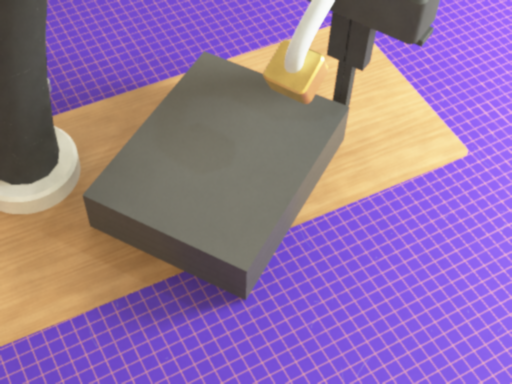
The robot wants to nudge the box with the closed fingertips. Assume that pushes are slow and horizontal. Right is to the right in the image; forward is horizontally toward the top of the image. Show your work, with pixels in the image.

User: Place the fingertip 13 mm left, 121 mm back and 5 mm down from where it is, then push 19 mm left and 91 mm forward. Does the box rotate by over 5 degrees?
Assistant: Center of mass: (223, 165)
Path: (333, 213) to (306, 132)
Looking along the push, its line passes 84 mm right of the center of mass.
Pushing on the right turns it counterclockwise.
Answer: Yes.
